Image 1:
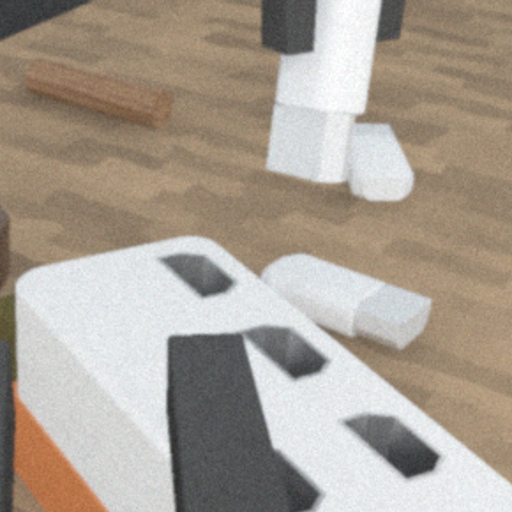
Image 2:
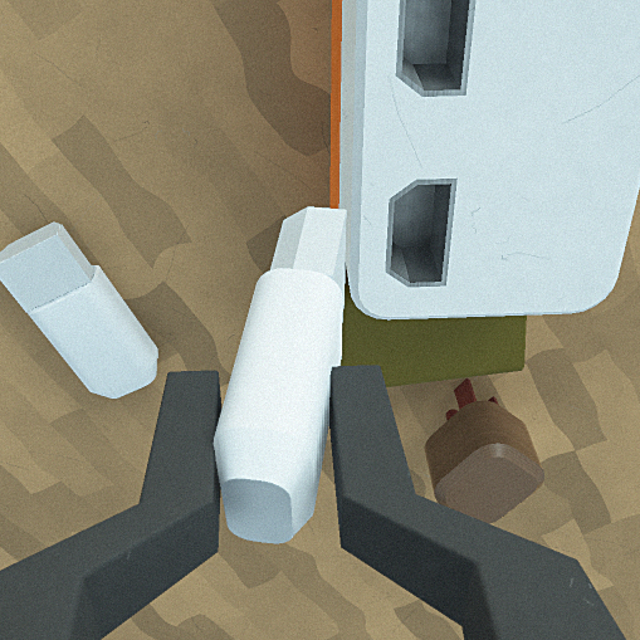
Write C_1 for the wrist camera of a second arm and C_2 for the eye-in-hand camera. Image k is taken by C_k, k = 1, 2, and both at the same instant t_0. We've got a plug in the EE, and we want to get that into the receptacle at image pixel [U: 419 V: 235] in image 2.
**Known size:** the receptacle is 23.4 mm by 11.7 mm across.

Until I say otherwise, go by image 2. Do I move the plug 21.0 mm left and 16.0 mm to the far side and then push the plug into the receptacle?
Not yet. That move goes the wrong way. Tilt the plug's back end 14° right and 11° to the near side, pivoting on its leading end. Move the plug 21.0 mm right and 16.0 mm to the far side. Then guide it straight in.
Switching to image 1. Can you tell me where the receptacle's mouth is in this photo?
[199, 273]
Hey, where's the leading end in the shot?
[309, 176]
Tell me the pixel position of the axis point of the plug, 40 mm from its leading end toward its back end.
[332, 13]
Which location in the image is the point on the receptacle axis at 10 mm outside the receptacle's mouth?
[202, 239]
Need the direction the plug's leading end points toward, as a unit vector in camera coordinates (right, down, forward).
[-0.10, 0.95, 0.29]
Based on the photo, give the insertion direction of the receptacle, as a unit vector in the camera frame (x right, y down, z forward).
[-0.02, 0.83, 0.56]
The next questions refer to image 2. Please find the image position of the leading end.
[315, 255]
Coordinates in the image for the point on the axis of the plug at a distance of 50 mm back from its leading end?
[265, 478]
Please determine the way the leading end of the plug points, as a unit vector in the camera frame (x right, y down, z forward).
[0.17, -0.78, 0.60]
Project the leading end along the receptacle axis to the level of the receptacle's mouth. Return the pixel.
[308, 192]
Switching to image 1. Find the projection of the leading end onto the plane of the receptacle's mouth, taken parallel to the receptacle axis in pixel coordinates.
[298, 273]
